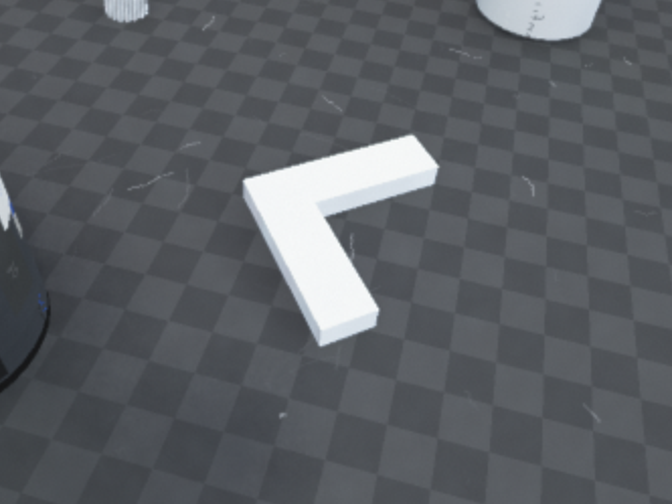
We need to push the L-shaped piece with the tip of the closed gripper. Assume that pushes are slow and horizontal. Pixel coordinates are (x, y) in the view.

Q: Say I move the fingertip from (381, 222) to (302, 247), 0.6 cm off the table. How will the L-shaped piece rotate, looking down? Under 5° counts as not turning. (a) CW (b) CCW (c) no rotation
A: a
